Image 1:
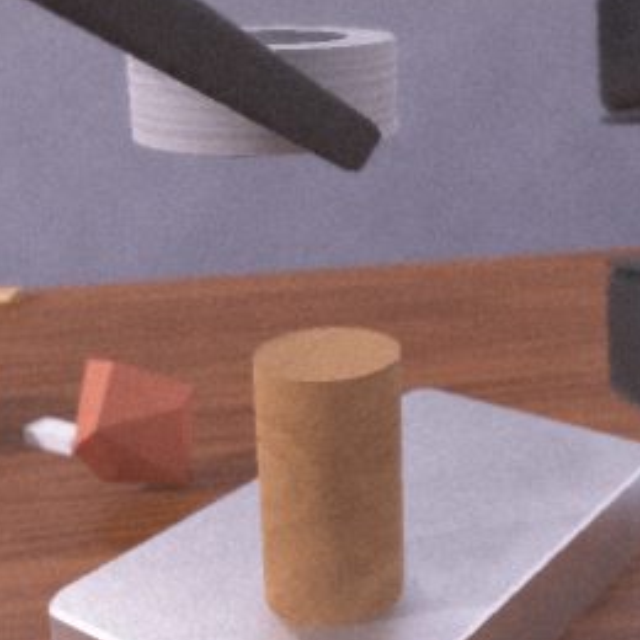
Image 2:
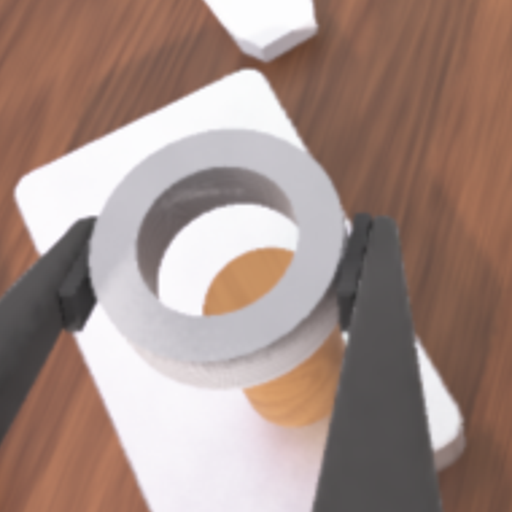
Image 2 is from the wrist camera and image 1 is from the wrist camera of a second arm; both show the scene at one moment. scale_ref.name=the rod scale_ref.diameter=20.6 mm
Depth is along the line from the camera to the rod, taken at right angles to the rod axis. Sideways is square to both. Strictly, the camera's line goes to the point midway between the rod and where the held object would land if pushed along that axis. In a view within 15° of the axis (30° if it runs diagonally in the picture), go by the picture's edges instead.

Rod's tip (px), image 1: (327, 352)
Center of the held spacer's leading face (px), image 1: (268, 132)
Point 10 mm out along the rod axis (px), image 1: (325, 285)
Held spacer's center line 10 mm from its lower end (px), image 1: (264, 55)
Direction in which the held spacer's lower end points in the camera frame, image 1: [0.00, 0.98, 0.22]
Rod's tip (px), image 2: (264, 304)
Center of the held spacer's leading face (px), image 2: (235, 273)
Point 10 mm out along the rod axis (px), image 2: (253, 282)
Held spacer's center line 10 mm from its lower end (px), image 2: (220, 245)
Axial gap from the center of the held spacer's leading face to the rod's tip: 32 mm
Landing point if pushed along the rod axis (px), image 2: (273, 349)
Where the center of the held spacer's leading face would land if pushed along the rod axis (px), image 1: (278, 367)
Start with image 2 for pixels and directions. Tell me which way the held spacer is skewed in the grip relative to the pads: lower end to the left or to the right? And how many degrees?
0°
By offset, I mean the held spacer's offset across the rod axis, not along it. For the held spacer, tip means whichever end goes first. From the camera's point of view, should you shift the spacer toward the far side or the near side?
The far side
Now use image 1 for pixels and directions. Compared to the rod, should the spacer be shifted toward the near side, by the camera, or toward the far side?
Toward the far side, 4 mm.
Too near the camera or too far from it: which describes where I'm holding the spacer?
Too near the camera.
